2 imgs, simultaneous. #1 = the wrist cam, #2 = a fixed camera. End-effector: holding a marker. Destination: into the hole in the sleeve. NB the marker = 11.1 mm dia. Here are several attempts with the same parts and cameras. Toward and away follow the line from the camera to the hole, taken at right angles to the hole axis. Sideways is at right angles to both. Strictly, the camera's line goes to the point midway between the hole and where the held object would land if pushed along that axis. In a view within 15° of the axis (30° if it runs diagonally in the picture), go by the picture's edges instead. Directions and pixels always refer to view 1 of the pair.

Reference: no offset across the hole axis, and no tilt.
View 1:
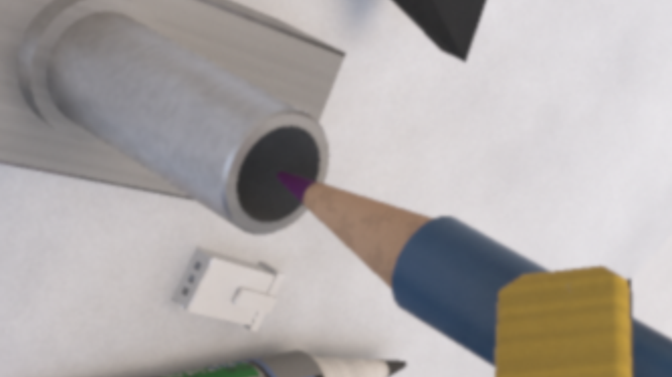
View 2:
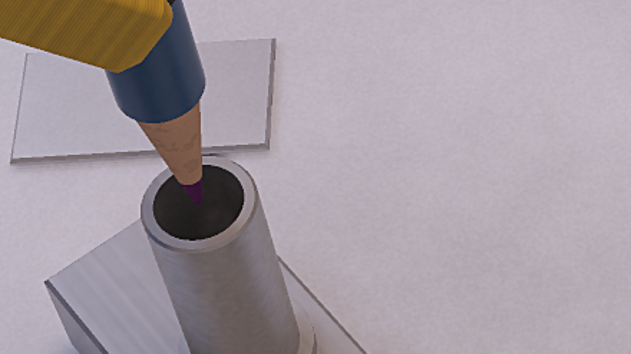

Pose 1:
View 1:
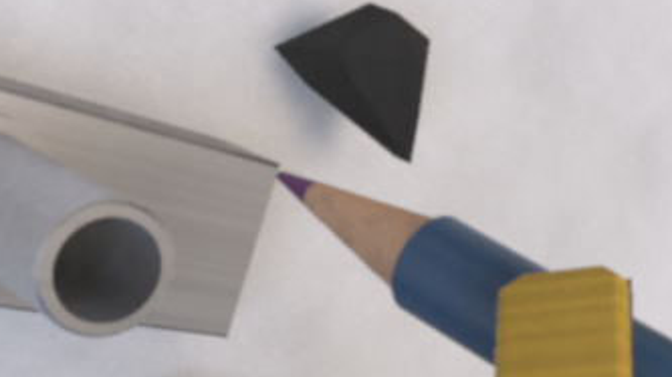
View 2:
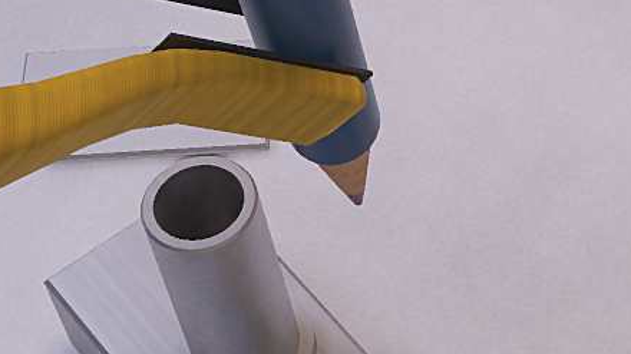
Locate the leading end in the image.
(280, 175)

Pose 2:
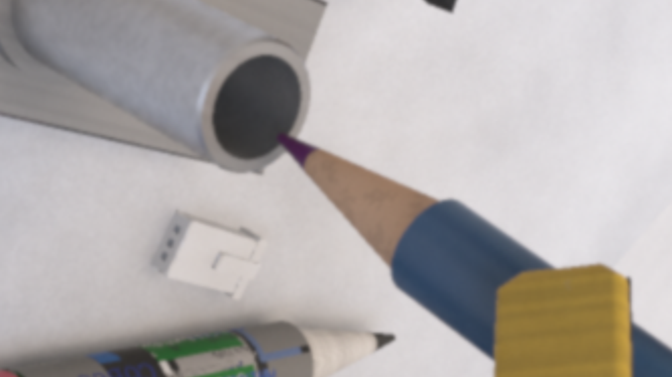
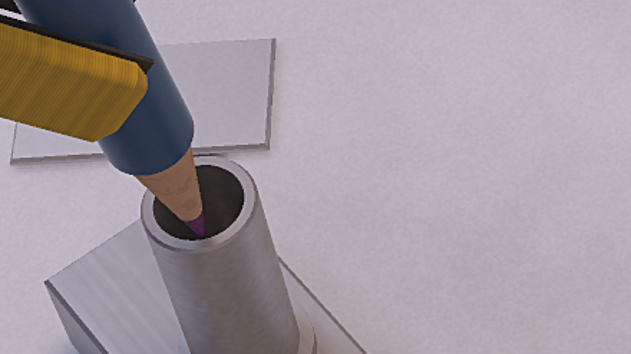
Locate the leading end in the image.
(280, 137)

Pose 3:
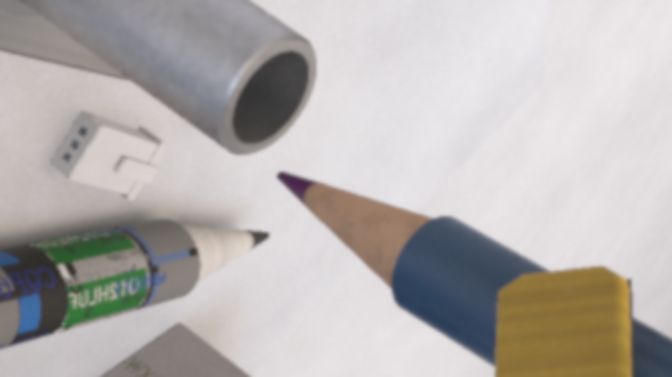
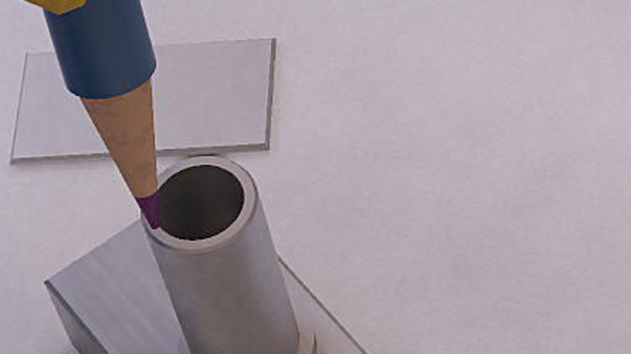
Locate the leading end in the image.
(280, 175)

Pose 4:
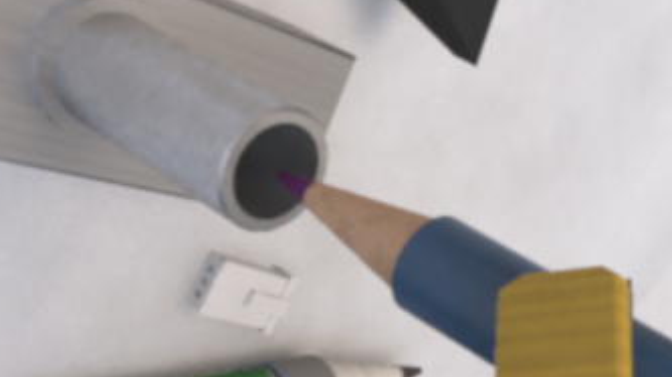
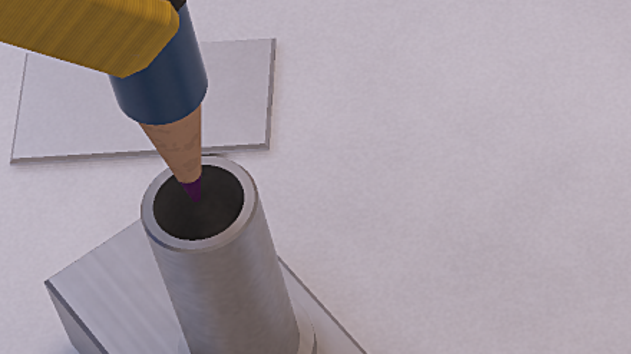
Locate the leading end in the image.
(280, 175)

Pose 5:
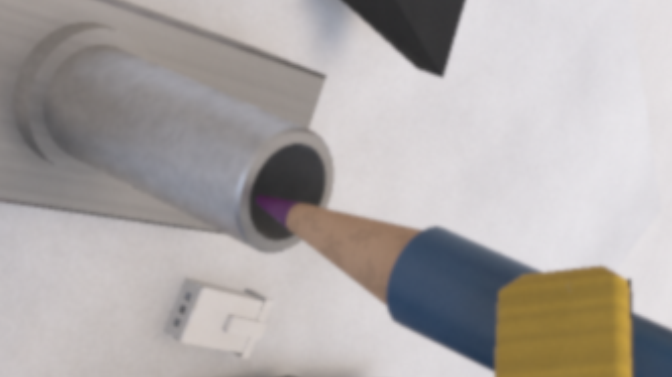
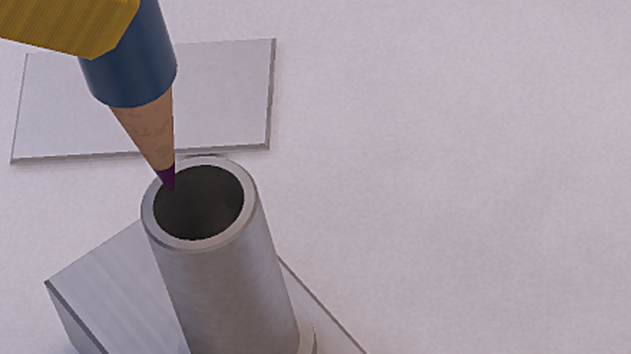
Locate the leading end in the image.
(259, 199)
